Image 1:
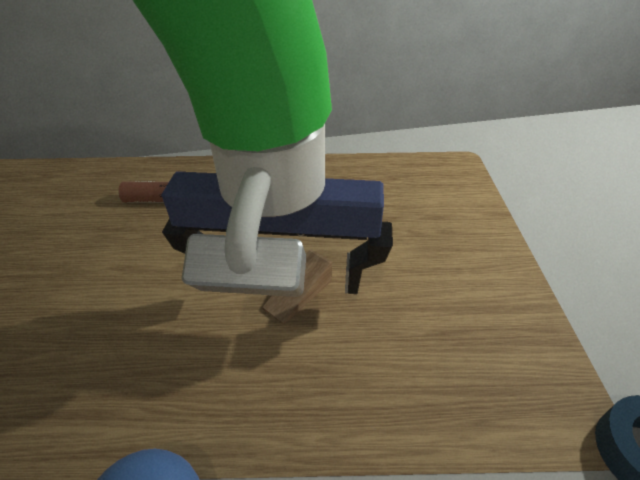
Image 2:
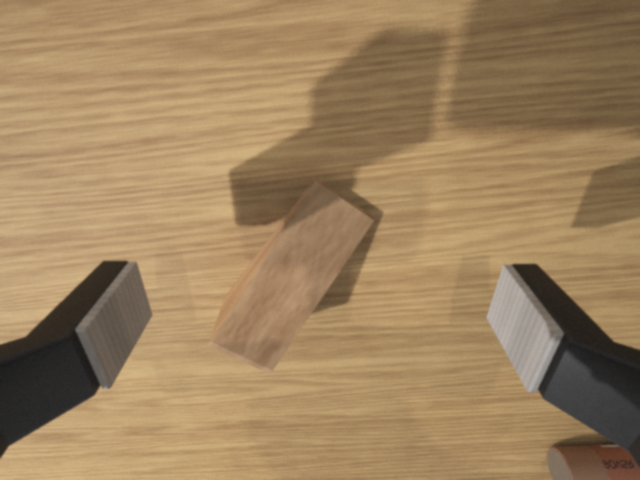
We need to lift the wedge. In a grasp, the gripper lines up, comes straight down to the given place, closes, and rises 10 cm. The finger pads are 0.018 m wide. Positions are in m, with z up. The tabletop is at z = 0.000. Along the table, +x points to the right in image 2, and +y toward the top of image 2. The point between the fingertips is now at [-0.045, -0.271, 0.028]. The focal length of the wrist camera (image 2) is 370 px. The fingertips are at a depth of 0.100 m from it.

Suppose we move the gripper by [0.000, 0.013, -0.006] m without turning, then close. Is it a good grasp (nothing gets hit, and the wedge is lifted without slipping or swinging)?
No.
